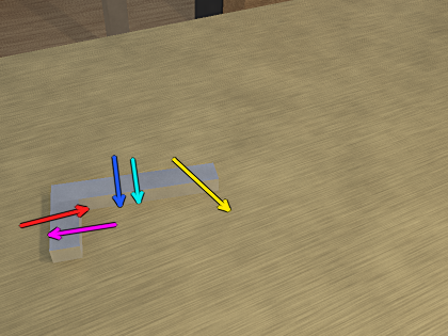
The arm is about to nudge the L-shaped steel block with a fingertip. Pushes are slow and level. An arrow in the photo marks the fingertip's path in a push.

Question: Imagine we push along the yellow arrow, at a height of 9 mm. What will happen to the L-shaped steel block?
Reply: It slides, and turns clockwise by about 35° (seen from above).
